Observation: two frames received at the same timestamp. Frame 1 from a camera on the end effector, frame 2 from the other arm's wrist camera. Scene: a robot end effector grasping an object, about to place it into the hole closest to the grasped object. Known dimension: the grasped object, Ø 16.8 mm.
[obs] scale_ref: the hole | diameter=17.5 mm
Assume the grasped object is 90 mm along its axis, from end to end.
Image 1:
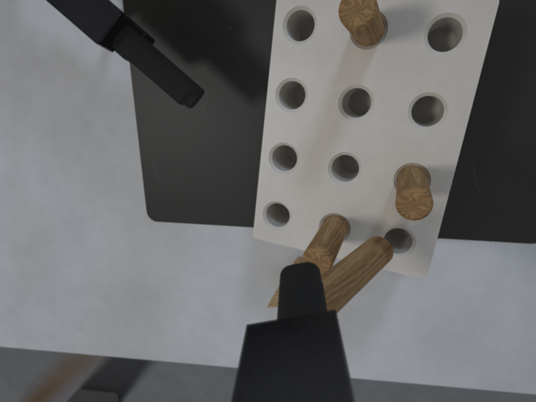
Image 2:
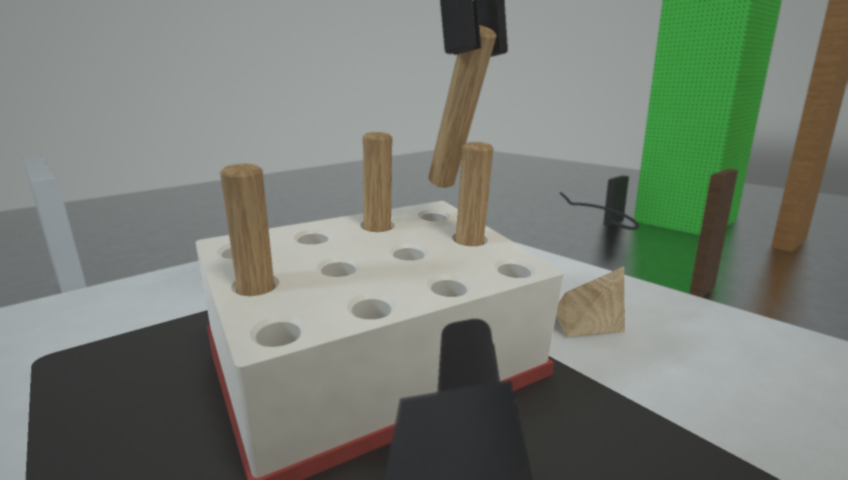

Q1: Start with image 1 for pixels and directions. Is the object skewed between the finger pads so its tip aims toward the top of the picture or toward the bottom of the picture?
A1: Down
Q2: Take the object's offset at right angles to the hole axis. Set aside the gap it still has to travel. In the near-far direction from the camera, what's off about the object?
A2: It's too near the camera.
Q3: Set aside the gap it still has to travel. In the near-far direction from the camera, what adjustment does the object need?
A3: Move it farther from the camera.
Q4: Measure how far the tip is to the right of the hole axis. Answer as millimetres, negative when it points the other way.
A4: -10
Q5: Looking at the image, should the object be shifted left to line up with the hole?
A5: No
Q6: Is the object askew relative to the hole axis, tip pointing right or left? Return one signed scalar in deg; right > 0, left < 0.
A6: 17
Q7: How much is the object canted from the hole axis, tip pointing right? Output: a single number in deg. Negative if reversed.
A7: 17
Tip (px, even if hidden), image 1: [379, 249]
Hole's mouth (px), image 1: [397, 242]
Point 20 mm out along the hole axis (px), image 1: [397, 254]
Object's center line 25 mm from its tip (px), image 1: [362, 264]
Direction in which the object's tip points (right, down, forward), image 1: [0.59, -0.20, 0.78]
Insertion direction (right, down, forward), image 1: [0.33, -0.25, 0.91]
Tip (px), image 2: [441, 181]
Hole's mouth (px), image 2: [434, 215]
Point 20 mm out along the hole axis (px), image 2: [435, 186]
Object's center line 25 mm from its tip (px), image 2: [450, 145]
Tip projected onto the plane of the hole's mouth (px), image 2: [438, 221]
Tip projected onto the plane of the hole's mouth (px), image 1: [382, 234]
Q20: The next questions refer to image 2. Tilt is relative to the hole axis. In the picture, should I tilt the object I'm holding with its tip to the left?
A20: No
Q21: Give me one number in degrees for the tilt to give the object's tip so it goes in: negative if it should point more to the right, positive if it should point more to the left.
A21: -10°
